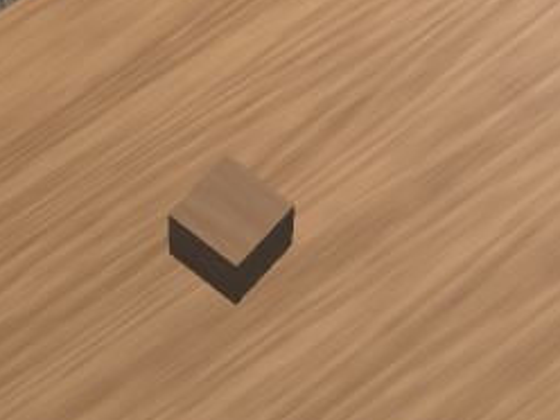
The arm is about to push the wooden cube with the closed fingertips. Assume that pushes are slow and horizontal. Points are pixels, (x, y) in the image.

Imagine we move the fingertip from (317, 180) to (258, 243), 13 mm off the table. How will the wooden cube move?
It slides, and turns clockwise by about 35° (seen from above).
